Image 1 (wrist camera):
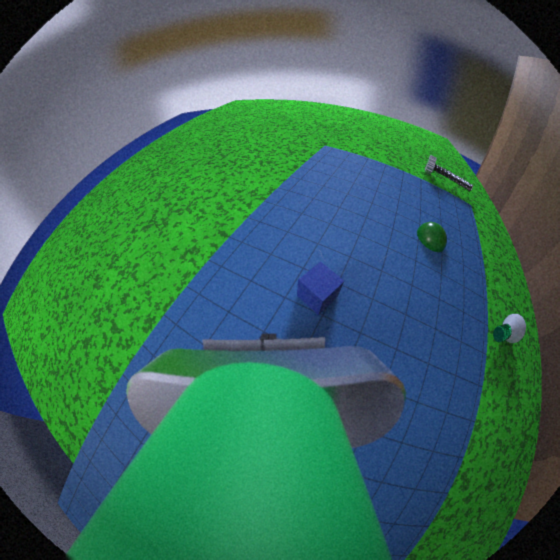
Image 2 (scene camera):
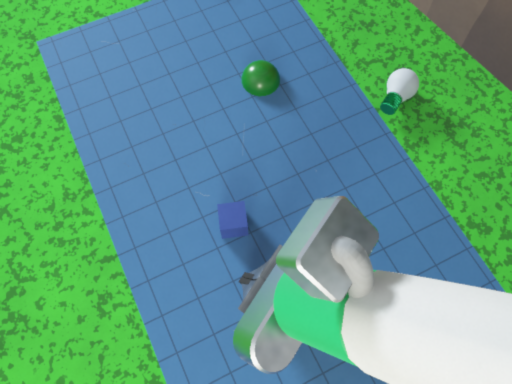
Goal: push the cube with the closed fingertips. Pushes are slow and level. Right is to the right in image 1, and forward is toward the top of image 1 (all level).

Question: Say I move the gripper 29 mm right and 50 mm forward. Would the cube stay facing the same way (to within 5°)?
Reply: No.
